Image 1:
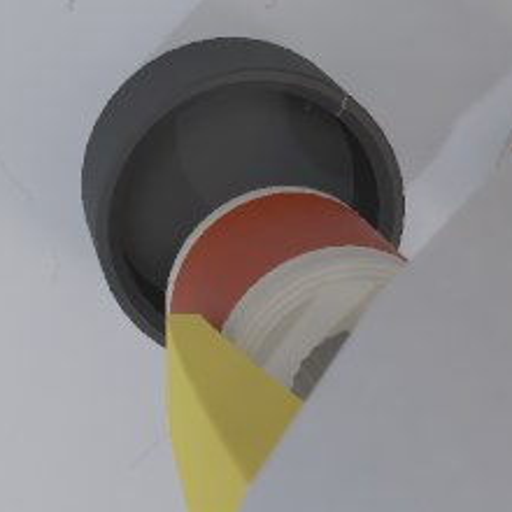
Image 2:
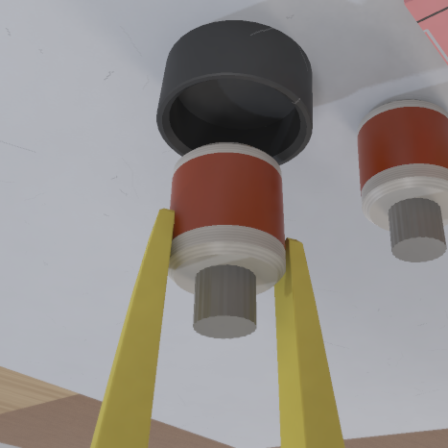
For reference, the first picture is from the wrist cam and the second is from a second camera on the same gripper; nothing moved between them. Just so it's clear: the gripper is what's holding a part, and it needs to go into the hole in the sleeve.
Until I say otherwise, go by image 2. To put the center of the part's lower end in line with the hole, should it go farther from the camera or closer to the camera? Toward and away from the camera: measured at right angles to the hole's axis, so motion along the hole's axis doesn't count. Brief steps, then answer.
Image 2: leading end at (227, 170), hole at (234, 128)
Image 1: leading end at (272, 289), hole at (253, 222)
Let g be the gap along the axis, d the offset away from image 2's camera, and s the offset to the right in image 2
s ≈ -0.8 mm
In image 2 it looks 11.1 mm out along the axis: 0.78 g + 0.63 d = 11.1
In image 1 it looks 8.4 mm out along the axis: 0.38 g + 0.87 d + 0.3 s = 8.4
Solving: g = 9.6 mm, d = 5.7 mm
So: Closer

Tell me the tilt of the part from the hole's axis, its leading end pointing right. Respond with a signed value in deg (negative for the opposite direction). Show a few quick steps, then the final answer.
Leading end at (227, 170)
30 mm back along its center line: (225, 274)
If it were straight, that would be at (218, 273)
The difference has a component of 7.8 px right
At about 4.22 px/mm, that's 7.8 / 4.22 = 1.8 mm
Its back end leans asin(1.8 / 30) = 3° that way, so its leading end points left
So: -3

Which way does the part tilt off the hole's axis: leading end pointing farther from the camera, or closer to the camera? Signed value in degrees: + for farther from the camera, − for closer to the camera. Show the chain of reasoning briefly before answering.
Leading end at (227, 170)
30 mm back along its center line: (225, 274)
If it were straight, that would be at (218, 273)
The difference has a component of 0.3 px farther from the camera
At about 1.86 px/mm, that's 0.3 / 1.86 = 0.2 mm
Its back end leans asin(0.2 / 30) = 0° that way
So: 0

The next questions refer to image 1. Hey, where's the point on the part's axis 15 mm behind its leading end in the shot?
(308, 334)

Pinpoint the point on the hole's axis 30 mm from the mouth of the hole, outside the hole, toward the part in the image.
(309, 307)

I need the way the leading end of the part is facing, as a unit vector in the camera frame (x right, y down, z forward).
[-0.25, -0.23, 0.94]

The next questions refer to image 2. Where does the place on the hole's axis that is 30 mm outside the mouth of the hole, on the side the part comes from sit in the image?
(225, 226)

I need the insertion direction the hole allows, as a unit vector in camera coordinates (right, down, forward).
[0.05, -0.80, 0.60]

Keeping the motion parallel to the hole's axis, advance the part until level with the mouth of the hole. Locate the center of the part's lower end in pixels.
(230, 141)

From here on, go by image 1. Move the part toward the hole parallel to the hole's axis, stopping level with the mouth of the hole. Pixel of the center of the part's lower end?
(256, 262)

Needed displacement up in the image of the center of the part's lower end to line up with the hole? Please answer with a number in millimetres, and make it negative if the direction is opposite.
5.7

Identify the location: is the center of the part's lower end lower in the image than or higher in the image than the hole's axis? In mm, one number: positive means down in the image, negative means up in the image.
5.7
